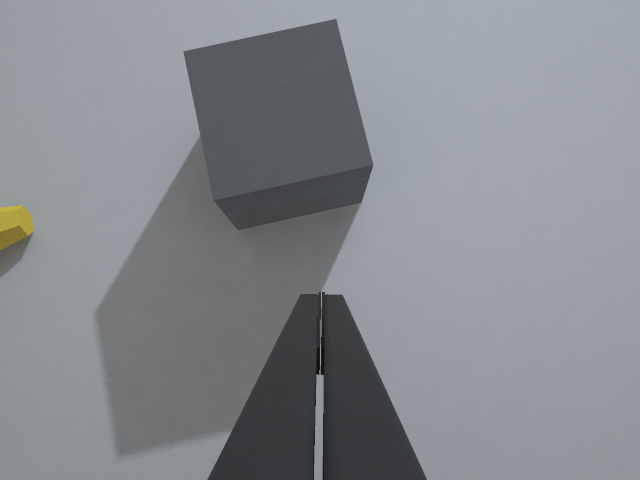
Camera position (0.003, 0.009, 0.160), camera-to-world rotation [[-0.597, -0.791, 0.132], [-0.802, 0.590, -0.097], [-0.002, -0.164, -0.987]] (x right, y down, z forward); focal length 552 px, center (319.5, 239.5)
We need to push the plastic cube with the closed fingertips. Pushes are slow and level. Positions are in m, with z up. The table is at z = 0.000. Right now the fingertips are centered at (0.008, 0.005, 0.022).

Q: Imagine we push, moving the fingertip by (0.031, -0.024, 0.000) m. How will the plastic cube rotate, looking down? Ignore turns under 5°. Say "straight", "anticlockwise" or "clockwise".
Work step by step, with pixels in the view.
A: The push goes from (321, 304) to (324, 150).
In the view, it goes mostly up.
The center of mass is at (282, 135). Projected to the push's height, it's at (281, 130).
The push's line passes right of the center of mass.
Pushing up, right of the center of mass, turns it counterclockwise.
Answer: anticlockwise

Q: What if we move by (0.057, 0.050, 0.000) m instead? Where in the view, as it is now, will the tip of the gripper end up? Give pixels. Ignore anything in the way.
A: (29, 240)

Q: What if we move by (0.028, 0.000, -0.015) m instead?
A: (261, 225)

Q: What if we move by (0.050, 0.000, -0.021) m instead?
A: (220, 171)
